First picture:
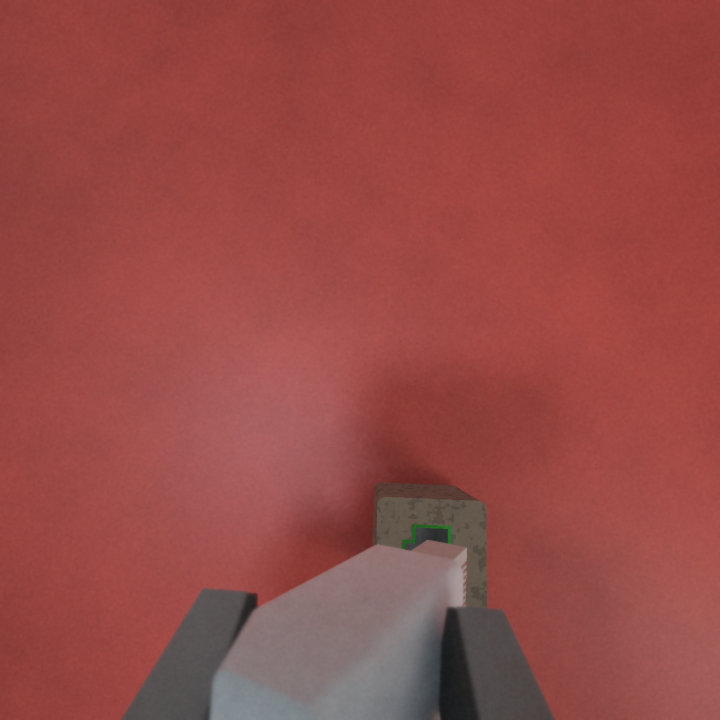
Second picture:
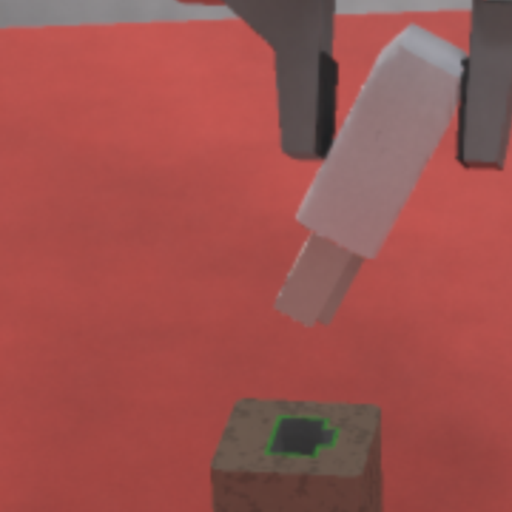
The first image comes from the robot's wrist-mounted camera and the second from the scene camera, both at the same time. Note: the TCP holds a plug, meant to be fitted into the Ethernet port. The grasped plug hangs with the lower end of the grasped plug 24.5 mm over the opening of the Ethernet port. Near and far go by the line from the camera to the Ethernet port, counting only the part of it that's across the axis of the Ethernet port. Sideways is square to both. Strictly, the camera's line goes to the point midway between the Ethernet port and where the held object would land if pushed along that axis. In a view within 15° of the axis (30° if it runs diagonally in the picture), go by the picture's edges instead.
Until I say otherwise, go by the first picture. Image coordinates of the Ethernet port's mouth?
x=431, y=557
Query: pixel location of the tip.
x=446, y=580
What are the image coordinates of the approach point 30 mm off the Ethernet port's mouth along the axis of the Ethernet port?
x=462, y=614
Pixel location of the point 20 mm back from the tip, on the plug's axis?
x=398, y=628
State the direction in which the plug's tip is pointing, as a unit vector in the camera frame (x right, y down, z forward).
[0.47, 0.12, 0.87]
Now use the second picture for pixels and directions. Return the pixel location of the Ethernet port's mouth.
x=297, y=436
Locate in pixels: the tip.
x=298, y=304
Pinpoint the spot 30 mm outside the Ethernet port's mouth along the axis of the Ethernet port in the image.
x=291, y=262
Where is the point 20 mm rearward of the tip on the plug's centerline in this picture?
x=355, y=197
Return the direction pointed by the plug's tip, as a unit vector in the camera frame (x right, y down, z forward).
[-0.46, 0.77, 0.45]
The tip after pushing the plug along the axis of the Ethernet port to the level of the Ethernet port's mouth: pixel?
x=303, y=445
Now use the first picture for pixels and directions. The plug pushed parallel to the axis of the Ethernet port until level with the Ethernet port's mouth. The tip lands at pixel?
x=424, y=542
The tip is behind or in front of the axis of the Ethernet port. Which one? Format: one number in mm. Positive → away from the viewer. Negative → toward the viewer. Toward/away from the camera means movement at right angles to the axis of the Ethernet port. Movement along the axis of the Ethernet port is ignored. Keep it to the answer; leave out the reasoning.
-3.4
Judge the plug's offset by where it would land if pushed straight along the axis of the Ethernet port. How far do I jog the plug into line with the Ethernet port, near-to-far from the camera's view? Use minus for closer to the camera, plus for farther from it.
+3.4 mm
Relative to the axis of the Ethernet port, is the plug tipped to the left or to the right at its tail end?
Left
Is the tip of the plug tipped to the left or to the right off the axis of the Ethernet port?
Right
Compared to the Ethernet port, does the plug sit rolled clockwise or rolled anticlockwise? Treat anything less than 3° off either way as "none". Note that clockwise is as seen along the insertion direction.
none
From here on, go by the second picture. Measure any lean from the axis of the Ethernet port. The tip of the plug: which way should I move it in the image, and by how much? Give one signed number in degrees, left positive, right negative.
-27°
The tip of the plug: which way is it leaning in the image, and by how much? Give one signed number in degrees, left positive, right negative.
27°
